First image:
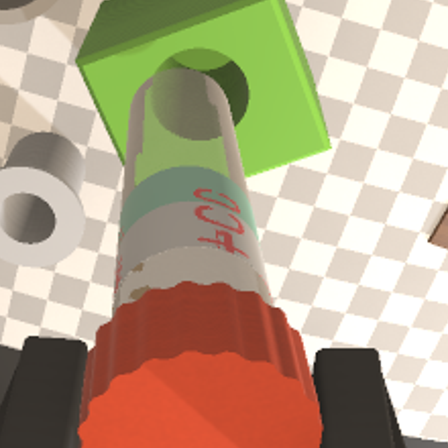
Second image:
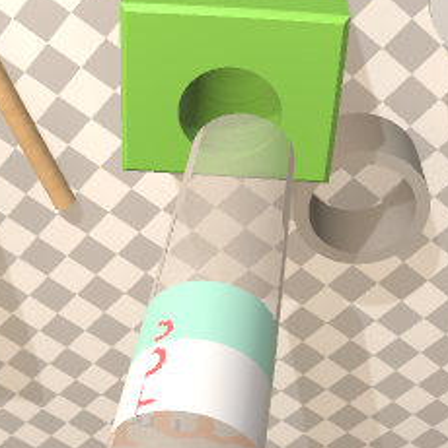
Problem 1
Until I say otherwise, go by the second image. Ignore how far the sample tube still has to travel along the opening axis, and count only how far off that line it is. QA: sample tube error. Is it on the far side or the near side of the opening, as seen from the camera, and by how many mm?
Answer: Far side, 2.5 mm
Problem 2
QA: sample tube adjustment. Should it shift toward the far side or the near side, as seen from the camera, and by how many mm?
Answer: Near side, 2.5 mm
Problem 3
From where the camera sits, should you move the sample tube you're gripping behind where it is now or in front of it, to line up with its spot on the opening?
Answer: In front
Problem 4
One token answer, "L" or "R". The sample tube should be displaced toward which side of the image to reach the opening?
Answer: L
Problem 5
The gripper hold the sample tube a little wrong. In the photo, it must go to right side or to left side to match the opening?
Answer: Left side
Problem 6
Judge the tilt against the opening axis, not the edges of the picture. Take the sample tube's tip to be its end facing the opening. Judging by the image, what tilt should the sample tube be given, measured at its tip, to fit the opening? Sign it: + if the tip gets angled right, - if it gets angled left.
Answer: -5°
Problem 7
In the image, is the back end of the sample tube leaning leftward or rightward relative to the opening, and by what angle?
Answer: Leftward, 5°
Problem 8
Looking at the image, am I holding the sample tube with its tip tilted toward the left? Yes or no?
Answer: No
